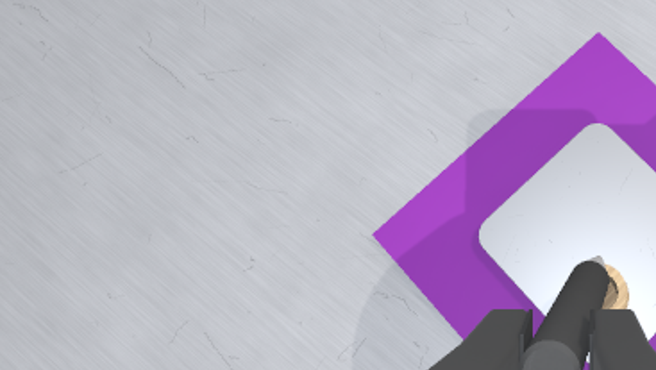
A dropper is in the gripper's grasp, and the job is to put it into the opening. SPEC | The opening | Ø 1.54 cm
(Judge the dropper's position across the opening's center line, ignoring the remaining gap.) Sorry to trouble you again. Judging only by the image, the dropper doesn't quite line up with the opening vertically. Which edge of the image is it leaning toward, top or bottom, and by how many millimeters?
Top, 8.8 mm
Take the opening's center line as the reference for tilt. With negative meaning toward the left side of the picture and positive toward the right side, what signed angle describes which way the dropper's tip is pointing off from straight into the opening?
+5°
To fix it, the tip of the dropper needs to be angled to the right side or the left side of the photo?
It needs to be angled to the left side.
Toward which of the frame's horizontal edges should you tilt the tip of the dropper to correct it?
Toward the bottom edge
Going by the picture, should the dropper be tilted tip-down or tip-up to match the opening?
tip-down
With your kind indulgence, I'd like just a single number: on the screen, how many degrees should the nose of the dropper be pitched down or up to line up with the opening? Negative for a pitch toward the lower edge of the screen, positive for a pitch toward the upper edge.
-17°
